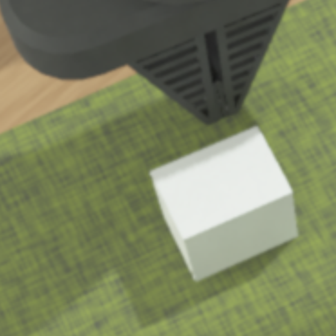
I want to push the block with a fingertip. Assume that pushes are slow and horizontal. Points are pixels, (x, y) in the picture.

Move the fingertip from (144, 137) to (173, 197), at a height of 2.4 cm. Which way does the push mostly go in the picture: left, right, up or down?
down

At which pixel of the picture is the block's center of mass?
(226, 204)

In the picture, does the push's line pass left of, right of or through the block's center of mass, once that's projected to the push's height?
Left of it

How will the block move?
It slides, and turns counterclockwise by about 15° (seen from above).
